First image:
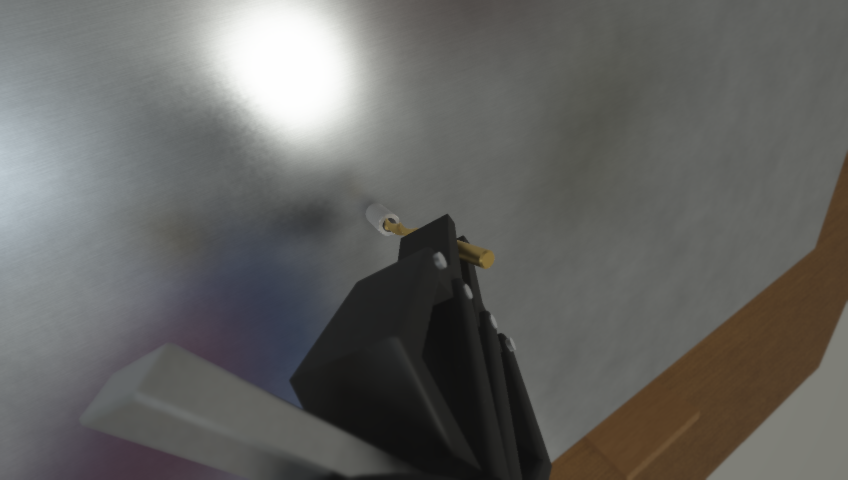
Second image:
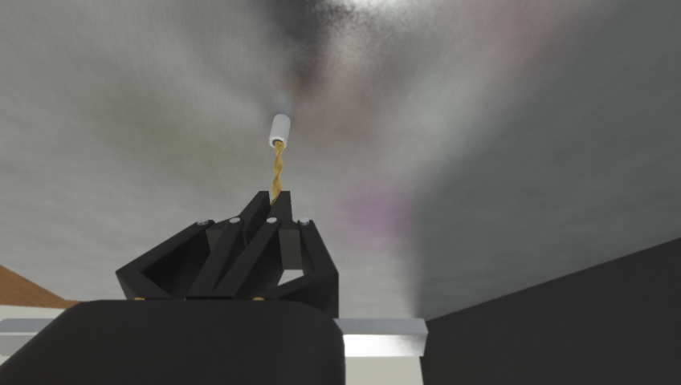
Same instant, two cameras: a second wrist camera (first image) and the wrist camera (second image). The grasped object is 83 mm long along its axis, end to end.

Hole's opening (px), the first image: [389, 225]
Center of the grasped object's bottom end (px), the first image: [386, 224]
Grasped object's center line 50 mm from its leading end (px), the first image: [436, 241]
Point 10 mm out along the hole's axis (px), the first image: [396, 230]
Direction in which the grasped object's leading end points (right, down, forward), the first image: [-0.51, -0.19, 0.84]
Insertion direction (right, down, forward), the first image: [-0.43, -0.33, 0.84]
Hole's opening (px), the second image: [277, 143]
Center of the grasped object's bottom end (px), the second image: [280, 143]
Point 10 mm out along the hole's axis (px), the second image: [275, 153]
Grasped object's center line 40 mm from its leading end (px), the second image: [276, 193]
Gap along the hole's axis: 0.06 cm
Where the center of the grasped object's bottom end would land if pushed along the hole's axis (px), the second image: [280, 142]
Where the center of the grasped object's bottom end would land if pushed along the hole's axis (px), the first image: [386, 223]
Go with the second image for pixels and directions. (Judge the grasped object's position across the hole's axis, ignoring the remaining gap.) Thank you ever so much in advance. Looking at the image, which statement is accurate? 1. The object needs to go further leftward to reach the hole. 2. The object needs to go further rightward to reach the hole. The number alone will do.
1
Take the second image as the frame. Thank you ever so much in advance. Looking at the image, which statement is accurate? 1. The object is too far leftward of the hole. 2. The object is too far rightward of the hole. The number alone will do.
2
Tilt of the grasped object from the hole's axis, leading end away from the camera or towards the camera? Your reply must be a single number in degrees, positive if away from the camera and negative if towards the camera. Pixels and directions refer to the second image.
-8
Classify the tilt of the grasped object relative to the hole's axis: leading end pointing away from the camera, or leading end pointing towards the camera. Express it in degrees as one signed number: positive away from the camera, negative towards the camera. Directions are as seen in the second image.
-8
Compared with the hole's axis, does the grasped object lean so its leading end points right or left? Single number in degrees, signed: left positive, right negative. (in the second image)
5
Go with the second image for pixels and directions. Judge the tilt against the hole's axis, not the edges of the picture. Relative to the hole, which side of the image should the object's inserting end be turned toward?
Right
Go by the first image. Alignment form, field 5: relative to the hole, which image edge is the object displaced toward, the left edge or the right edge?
Left edge
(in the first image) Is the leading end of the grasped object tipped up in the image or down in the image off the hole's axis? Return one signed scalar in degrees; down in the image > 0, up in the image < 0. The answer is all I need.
8
